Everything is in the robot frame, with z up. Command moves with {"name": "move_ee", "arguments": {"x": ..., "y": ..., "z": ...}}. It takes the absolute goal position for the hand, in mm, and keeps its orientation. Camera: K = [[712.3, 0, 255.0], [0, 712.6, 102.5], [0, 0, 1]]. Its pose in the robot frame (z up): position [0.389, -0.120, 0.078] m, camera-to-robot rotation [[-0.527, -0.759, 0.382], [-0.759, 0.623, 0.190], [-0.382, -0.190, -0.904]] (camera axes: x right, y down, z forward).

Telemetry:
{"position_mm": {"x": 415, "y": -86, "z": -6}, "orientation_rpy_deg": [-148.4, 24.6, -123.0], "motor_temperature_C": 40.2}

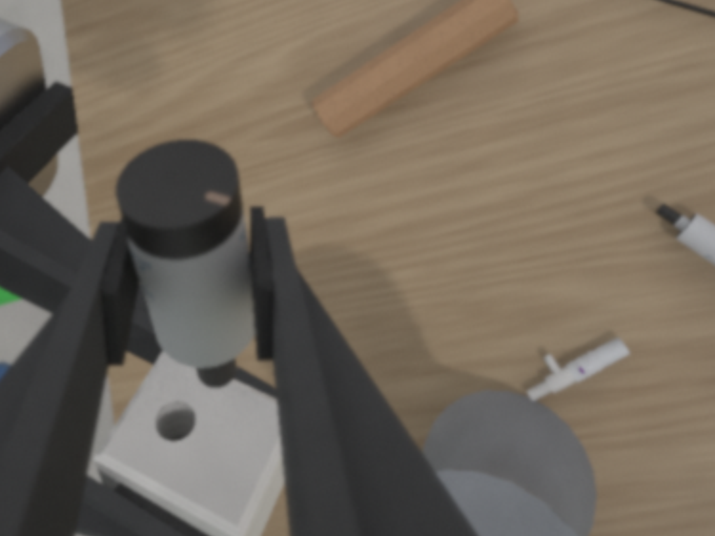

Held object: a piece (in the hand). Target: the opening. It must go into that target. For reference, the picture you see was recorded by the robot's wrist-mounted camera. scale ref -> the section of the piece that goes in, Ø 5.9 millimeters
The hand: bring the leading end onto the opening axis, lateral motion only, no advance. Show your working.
Now at {"x": 415, "y": -86, "z": -6}
Move by {"x": 5, "y": 6, "z": 2}
x: 415 + 5 = 420
y: -86 + 6 = -80
z: -6 + 2 = -4
Answer: {"name": "move_ee", "arguments": {"x": 420, "y": -80, "z": -4}}
